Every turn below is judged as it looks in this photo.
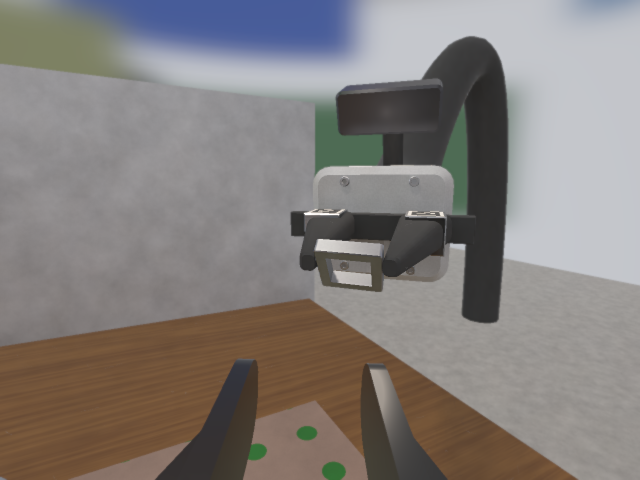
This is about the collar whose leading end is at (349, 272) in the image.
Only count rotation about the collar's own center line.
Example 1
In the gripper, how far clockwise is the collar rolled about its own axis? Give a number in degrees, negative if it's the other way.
3
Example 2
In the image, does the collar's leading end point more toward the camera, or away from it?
toward
